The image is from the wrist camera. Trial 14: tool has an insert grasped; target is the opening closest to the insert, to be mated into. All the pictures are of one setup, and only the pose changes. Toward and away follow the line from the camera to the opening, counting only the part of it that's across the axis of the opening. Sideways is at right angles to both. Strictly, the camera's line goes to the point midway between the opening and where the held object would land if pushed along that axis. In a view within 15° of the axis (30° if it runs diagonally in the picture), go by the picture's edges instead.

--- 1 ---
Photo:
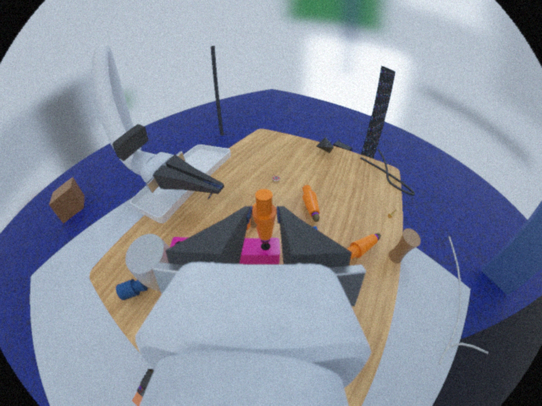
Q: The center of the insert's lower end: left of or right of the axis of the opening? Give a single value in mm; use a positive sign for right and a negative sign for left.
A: 0.0
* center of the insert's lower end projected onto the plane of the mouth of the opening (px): (265, 246)
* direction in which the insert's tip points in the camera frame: [0.00, 0.71, 0.71]

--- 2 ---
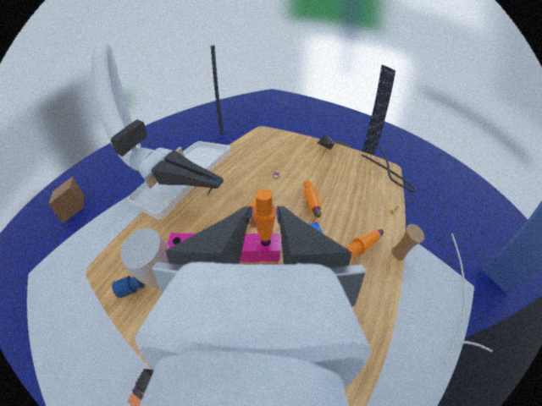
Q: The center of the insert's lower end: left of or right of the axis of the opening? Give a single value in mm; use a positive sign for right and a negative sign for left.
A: -0.5
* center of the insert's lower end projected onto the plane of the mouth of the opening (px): (265, 242)
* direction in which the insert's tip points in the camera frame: [0.00, 0.71, 0.71]

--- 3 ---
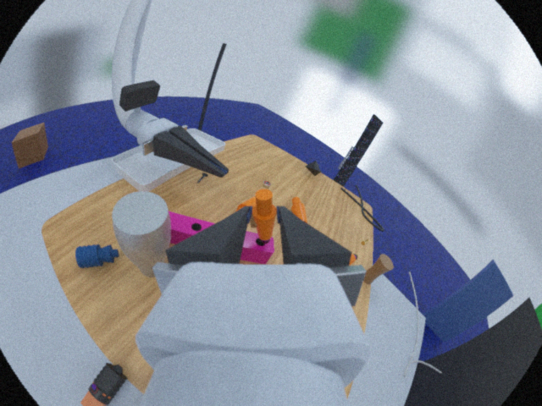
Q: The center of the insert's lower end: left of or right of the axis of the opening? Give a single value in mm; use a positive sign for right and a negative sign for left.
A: 5.3
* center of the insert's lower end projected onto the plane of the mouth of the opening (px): (264, 243)
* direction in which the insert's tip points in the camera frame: [0.00, 0.71, 0.71]

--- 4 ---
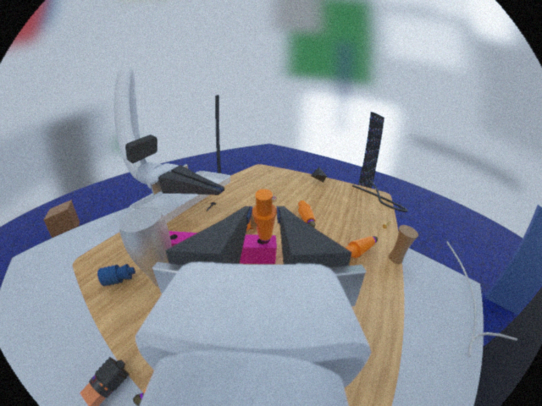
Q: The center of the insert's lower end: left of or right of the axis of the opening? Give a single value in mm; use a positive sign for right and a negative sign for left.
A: 4.2
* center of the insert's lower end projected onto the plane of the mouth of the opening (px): (265, 242)
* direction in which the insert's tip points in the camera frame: [0.00, 0.71, 0.71]

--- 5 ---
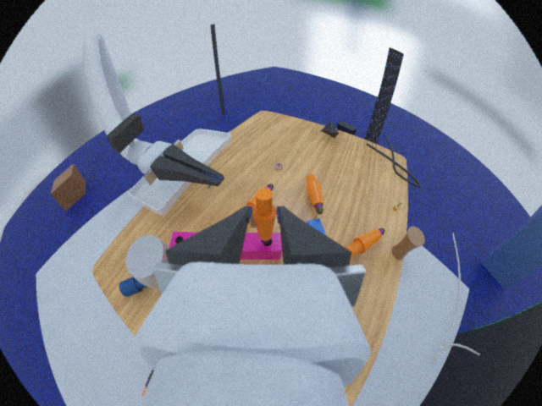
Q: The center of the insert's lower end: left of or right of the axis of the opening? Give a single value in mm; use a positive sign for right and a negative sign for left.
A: -2.4
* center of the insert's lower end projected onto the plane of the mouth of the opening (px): (265, 242)
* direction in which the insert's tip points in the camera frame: [0.00, 0.71, 0.71]

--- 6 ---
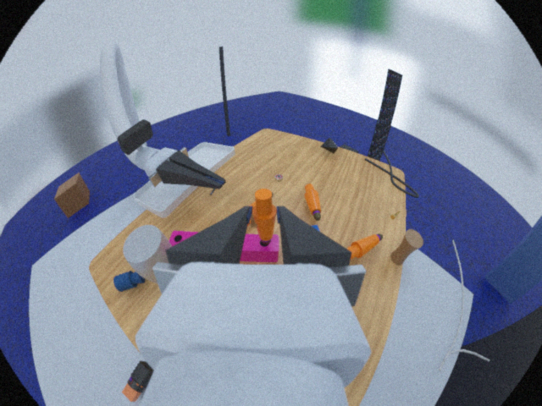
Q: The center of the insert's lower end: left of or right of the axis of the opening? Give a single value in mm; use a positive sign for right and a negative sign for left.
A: 2.4
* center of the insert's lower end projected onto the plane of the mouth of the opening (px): (266, 244)
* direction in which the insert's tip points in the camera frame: [0.02, 0.72, 0.69]

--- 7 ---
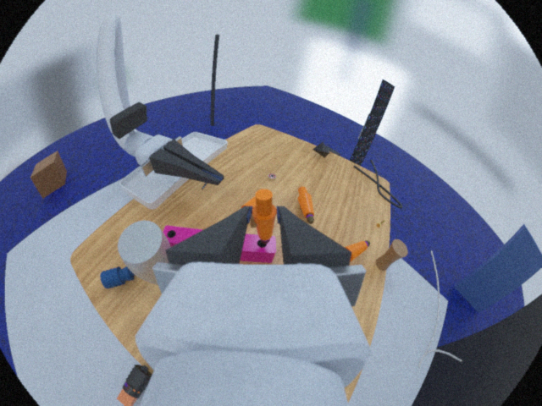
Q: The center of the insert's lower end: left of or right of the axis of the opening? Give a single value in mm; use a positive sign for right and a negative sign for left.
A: 3.7
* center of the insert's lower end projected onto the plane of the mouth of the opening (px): (264, 245)
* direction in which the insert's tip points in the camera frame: [0.00, 0.71, 0.71]

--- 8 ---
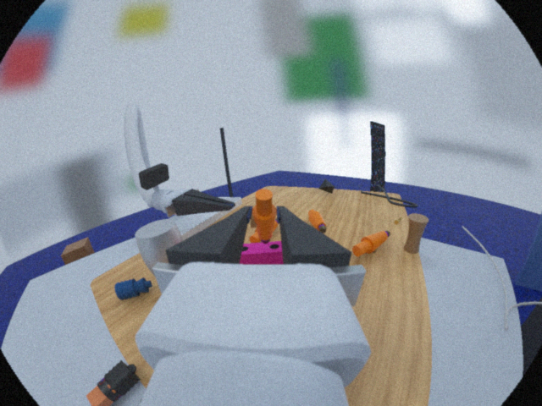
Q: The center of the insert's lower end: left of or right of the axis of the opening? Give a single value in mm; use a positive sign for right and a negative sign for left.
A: -10.6
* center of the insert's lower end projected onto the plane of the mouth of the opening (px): (266, 249)
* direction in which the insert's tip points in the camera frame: [0.00, 0.71, 0.71]
